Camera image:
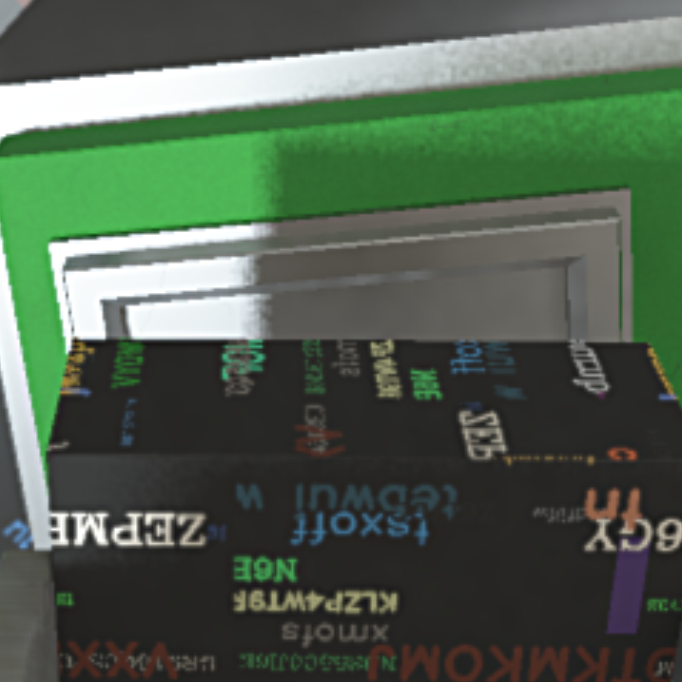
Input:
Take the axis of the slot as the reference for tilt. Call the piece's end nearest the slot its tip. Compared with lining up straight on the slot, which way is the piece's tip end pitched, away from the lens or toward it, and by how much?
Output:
Toward the lens, 4°

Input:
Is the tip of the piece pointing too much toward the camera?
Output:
Yes

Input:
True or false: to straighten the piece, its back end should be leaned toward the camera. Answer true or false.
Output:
true

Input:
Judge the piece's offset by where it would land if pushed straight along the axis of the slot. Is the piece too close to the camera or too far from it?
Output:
Too close

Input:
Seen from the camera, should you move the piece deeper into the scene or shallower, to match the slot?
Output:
Deeper

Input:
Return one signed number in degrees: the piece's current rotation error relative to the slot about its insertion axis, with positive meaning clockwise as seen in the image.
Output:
7

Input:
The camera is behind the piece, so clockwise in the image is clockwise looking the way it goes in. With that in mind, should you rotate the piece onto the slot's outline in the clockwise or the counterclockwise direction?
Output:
Rotate it in the counterclockwise direction.

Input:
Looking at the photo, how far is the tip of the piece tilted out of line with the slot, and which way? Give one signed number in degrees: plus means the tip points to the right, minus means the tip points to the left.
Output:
-2°
